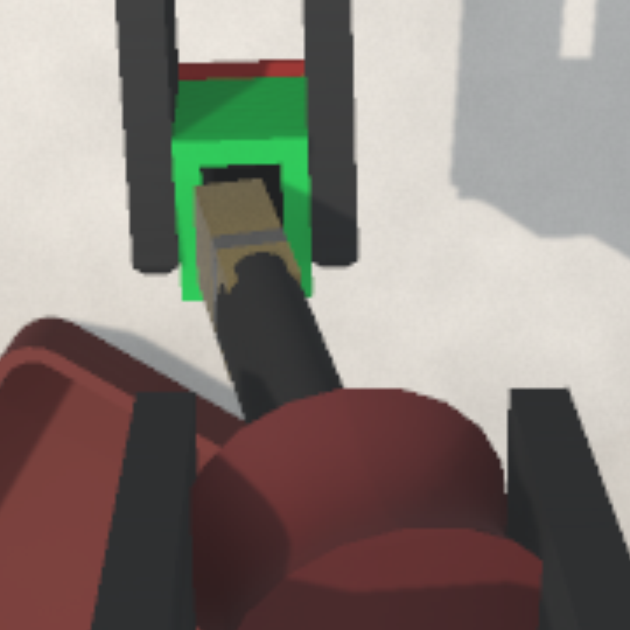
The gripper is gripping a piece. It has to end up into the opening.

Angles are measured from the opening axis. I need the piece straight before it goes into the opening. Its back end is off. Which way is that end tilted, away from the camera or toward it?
Away from the camera.

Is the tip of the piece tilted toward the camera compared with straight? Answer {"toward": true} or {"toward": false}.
{"toward": true}

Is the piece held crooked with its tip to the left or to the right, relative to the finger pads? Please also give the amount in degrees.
Left, 12 degrees

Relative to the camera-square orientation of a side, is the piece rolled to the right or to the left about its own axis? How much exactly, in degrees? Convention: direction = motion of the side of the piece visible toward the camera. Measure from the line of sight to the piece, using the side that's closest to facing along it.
Right, 16 degrees

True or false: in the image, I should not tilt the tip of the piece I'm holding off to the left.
True

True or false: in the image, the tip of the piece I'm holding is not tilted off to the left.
False

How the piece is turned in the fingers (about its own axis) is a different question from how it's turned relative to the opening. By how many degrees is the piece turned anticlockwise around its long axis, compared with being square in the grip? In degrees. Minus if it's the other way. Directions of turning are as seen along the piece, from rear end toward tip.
0

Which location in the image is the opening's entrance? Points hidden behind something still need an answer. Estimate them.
(243,220)

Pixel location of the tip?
(228,228)

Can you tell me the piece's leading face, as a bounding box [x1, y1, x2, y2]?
[194, 178, 260, 276]

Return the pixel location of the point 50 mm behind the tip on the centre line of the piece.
(320,475)

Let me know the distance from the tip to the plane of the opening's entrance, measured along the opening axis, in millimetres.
2.2 mm

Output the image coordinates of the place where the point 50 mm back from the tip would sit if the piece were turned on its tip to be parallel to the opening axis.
(216,447)

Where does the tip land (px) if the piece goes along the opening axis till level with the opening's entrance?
(228,220)
